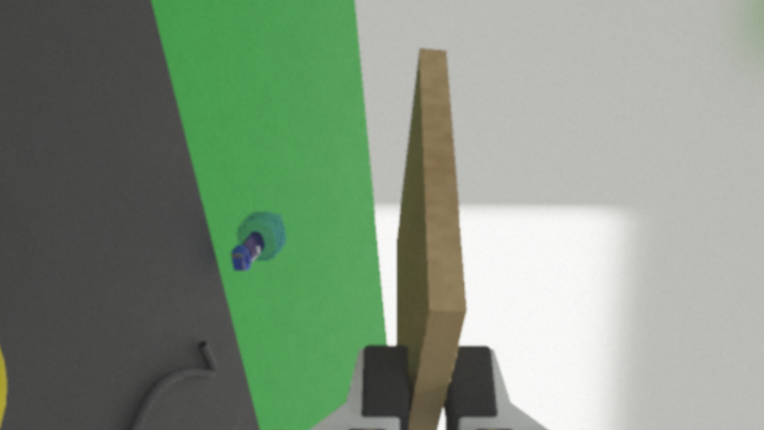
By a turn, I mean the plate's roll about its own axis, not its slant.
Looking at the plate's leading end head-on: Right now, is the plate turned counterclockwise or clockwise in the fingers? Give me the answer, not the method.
Counterclockwise
